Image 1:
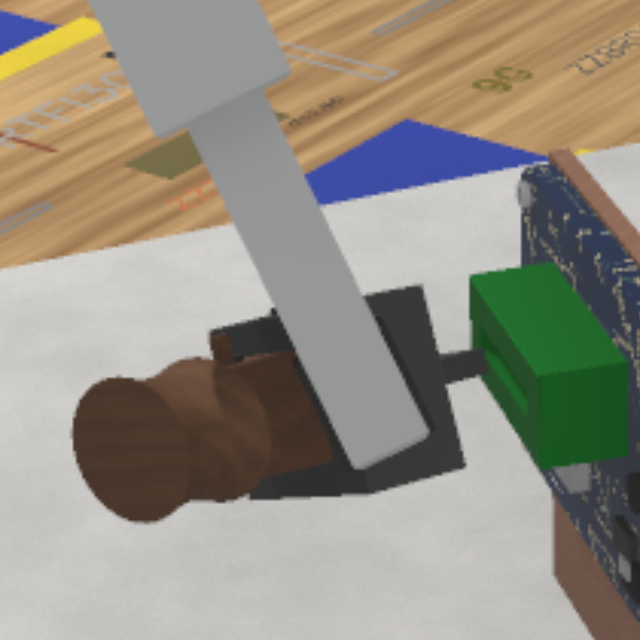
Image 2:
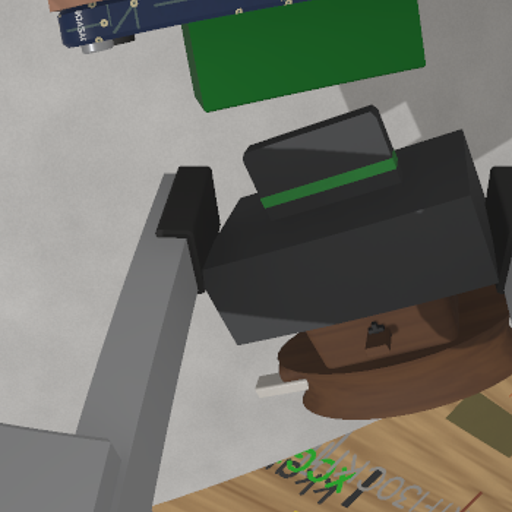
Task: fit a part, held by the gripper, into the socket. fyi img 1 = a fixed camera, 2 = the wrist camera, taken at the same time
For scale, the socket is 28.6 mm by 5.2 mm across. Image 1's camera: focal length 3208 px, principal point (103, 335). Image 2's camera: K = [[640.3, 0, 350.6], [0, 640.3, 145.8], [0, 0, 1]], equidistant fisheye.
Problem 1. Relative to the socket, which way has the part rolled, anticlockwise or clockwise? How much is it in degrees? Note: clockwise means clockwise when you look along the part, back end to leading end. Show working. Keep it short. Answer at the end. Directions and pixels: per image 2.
Across its leading end, its midline runs from (246, 149) to (371, 107)
Matched to the socket, that would run from (244, 159) to (366, 100)
So it's rolled about 27° anticlockwise
Answer: anticlockwise, 27°
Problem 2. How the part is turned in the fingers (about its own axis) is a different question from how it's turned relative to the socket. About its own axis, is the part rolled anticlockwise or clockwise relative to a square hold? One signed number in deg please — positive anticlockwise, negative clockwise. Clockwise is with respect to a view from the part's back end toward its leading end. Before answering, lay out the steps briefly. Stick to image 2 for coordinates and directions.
Across its leading end, its midline runs from (246, 149) to (371, 107)
Square in the fingers, that would run from (244, 152) to (371, 105)
So it's rolled about 7° anticlockwise
Answer: +7
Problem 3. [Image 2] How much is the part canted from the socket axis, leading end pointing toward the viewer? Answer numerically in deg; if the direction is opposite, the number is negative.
+2
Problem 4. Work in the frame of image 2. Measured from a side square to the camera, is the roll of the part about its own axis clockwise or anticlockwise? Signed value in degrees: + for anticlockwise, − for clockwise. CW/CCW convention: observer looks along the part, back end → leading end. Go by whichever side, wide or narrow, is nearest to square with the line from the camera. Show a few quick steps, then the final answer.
Across its leading end, its midline runs from (246, 149) to (371, 107)
Square to the camera, that would run from (243, 156) to (370, 102)
So it's rolled about 18° anticlockwise
Answer: +18
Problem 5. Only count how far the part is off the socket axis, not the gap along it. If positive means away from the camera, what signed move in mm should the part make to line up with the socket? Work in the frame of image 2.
+2.1 mm
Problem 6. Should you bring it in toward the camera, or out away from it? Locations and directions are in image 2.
Out away from it
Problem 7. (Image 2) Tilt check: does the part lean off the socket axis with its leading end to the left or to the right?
left
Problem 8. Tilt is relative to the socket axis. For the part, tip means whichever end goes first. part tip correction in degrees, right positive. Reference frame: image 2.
13
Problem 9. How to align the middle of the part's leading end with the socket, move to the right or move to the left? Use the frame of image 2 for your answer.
right
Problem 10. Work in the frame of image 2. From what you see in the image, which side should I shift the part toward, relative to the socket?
The right
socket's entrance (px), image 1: (503, 370)
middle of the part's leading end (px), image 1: (453, 364)
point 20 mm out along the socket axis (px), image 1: (396, 386)
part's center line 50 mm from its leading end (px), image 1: (205, 430)
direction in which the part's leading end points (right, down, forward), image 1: [0.91, -0.23, 0.34]
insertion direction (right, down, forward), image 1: [0.98, -0.15, 0.13]
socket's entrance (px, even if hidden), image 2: (306, 82)
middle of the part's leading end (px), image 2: (306, 129)
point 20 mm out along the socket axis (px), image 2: (323, 179)
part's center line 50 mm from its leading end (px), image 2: (393, 328)
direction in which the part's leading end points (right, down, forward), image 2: [-0.36, -0.88, -0.31]
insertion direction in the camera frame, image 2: [-0.15, -0.95, -0.27]
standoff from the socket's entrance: 8.7 mm
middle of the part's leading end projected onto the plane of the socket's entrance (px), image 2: (299, 85)
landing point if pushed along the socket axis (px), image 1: (499, 357)
